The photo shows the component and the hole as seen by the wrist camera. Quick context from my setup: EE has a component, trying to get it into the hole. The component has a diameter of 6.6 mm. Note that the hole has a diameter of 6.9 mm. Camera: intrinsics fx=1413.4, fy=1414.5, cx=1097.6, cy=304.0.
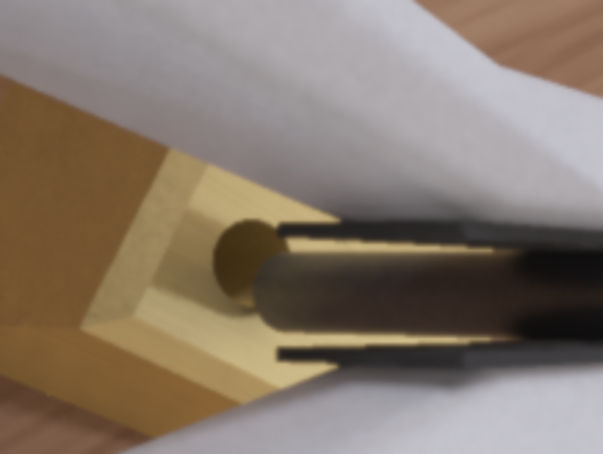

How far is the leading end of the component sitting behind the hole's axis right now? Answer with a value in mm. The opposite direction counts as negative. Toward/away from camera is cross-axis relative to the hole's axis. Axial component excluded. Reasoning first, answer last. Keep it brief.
Leading end at (283, 292), hole at (253, 262)
Gap along the axis ≈ 1.1 mm
Pushed straight in, it lands at (273, 292)
Its miss has a component of 19.9 px away from the viewer
Scale that way ≈ 11.46 px/mm
Offset = 19.9 / 11.46 = 1.7 mm
Answer: 1.7
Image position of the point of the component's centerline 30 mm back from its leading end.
(584, 296)
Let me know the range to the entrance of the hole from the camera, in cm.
13.0 cm
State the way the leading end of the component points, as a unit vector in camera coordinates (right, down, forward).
[-0.93, -0.01, 0.36]
